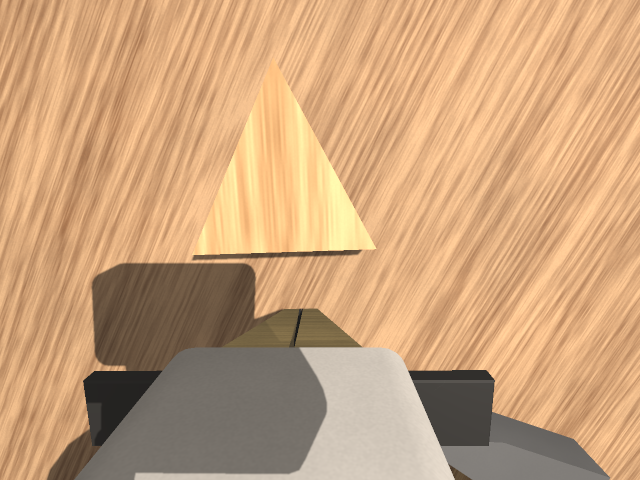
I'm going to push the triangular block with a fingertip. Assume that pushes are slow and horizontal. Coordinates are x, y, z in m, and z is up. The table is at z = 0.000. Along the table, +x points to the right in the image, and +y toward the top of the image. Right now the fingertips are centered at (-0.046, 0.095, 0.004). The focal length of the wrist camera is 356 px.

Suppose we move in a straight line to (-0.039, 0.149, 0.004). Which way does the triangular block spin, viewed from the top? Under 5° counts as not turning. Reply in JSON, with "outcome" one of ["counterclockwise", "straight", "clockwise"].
{"outcome": "counterclockwise"}
